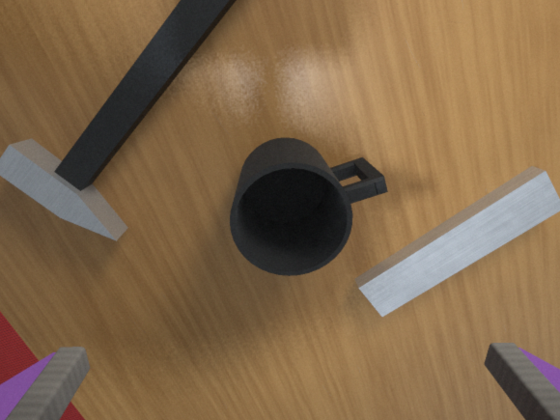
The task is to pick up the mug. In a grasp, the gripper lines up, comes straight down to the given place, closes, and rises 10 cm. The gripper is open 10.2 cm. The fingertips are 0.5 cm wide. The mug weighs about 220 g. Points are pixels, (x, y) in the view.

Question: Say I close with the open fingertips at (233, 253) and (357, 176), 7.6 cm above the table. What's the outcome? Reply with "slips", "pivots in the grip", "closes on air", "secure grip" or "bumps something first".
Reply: secure grip
